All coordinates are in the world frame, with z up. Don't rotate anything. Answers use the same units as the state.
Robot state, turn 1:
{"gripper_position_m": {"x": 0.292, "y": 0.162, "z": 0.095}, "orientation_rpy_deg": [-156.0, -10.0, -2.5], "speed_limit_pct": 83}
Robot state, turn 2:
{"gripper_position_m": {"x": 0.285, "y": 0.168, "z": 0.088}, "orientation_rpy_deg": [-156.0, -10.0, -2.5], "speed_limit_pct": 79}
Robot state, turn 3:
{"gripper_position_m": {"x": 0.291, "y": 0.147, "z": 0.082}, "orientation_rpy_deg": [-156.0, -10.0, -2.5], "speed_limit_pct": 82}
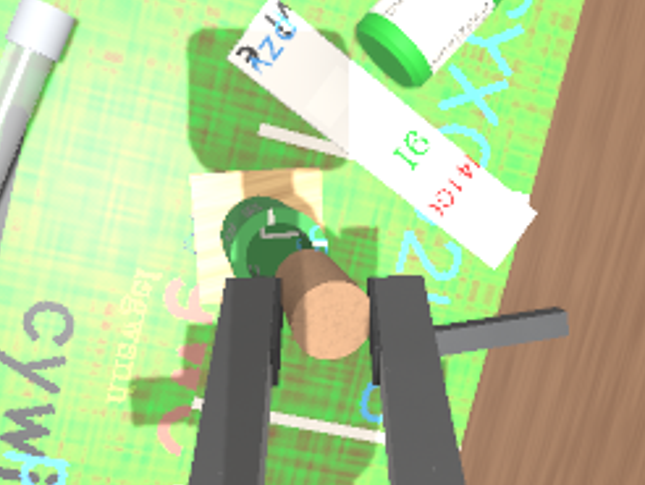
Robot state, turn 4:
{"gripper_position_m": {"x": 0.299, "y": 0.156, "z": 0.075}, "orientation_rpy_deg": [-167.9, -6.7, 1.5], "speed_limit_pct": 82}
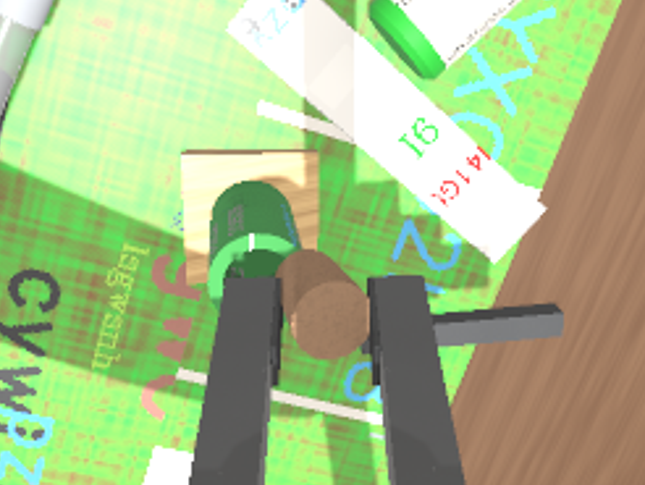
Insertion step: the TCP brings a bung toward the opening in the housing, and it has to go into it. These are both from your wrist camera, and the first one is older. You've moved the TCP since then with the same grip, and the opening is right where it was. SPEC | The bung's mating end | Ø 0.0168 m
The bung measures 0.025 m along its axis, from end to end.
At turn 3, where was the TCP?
{"x": 0.291, "y": 0.147, "z": 0.082}
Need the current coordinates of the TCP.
{"x": 0.299, "y": 0.156, "z": 0.075}
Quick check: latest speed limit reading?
82%
